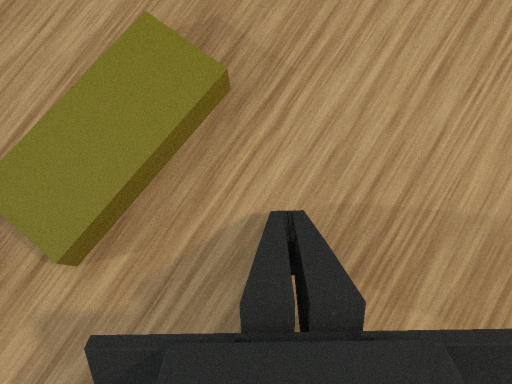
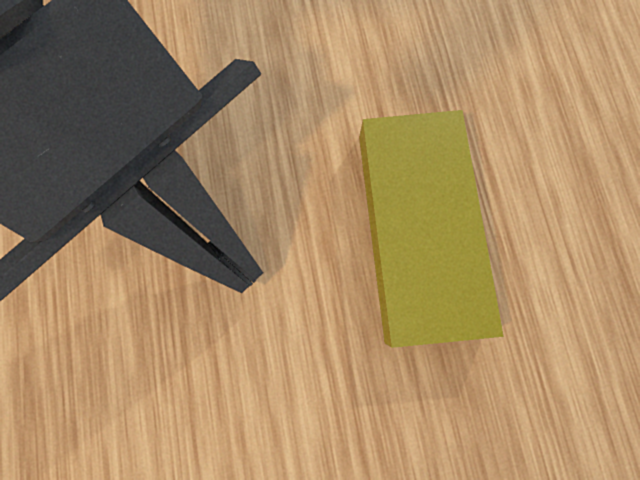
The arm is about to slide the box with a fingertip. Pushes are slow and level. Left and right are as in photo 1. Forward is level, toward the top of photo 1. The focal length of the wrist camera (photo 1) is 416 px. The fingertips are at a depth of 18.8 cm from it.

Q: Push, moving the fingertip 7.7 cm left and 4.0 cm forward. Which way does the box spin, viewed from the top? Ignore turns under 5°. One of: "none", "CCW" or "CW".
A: none
